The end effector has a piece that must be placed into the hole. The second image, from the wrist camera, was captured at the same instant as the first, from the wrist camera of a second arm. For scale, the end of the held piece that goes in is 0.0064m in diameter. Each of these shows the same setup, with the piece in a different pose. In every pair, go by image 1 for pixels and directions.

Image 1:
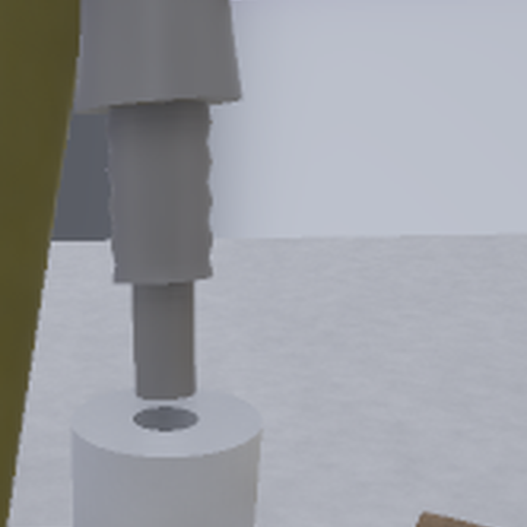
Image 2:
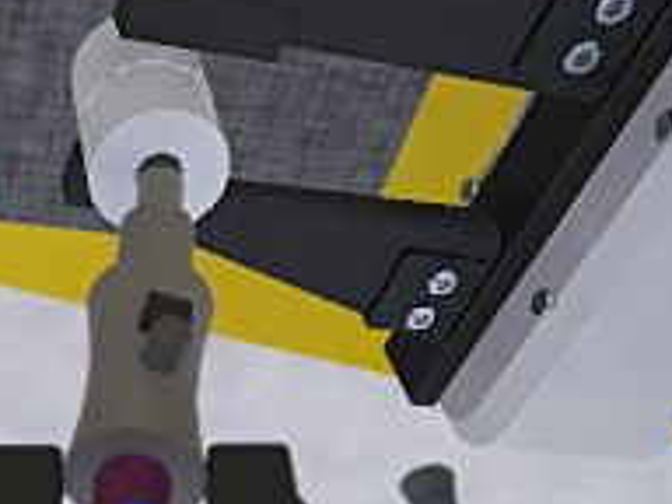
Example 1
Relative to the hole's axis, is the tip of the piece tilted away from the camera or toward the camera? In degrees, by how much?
Toward, 10°
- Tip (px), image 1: [165, 394]
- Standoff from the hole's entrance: 0.0027 m

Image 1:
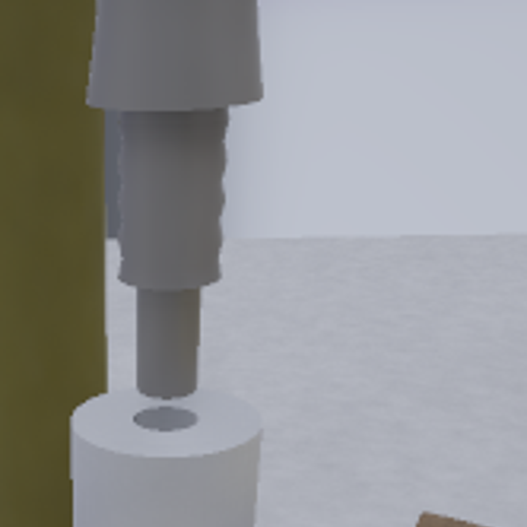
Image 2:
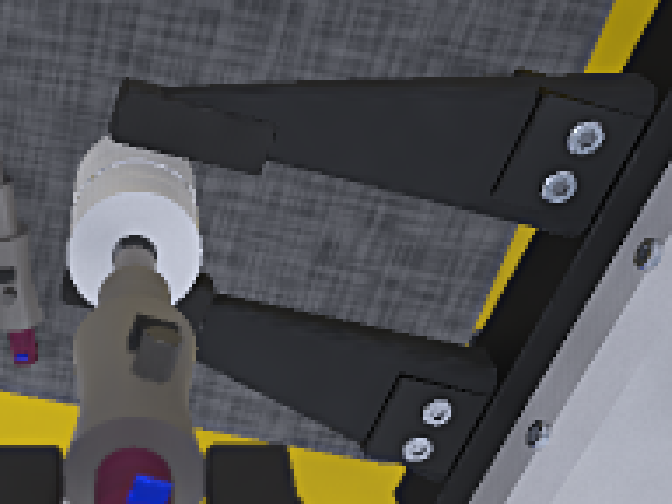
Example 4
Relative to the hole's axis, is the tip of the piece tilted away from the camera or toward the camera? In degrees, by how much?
0°
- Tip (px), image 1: [166, 388]
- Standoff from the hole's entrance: 0.0033 m

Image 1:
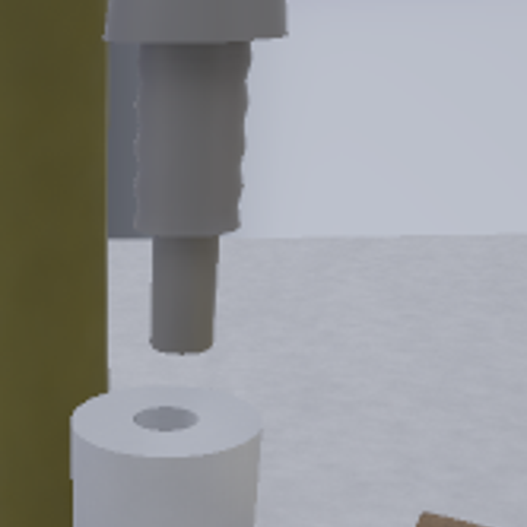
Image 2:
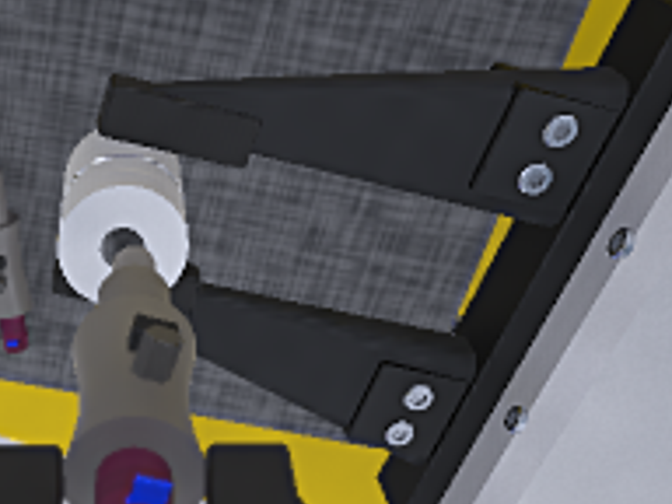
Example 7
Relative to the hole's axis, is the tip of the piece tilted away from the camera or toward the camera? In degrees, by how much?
Toward, 1°
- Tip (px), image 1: [181, 345]
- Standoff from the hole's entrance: 0.0085 m

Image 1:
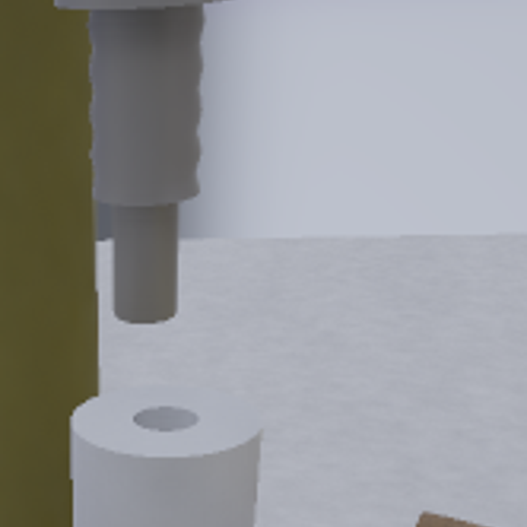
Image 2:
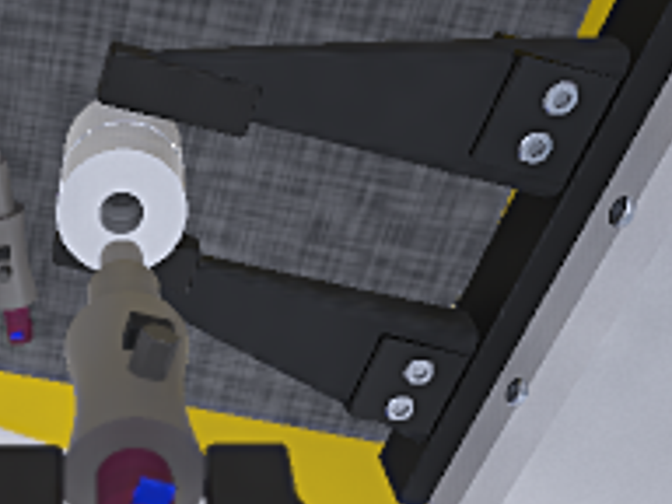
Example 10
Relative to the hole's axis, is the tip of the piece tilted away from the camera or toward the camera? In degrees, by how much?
Away, 2°
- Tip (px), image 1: [145, 313]
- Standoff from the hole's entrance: 0.0116 m
